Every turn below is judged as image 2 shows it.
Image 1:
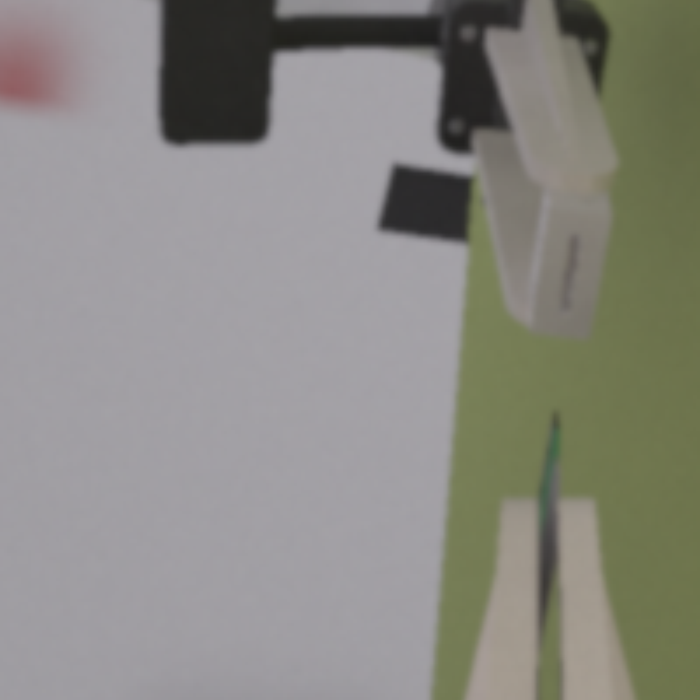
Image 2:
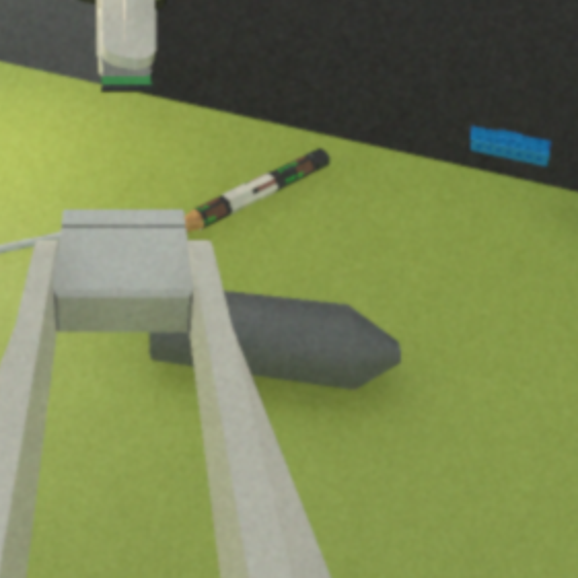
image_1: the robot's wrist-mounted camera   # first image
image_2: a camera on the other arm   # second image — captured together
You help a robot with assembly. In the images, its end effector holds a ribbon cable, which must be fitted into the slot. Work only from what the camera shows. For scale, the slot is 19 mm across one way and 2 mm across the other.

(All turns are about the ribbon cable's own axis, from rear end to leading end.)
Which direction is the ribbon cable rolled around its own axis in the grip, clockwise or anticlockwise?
anticlockwise
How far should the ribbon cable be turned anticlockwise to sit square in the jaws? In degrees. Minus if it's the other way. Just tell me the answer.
-9.0
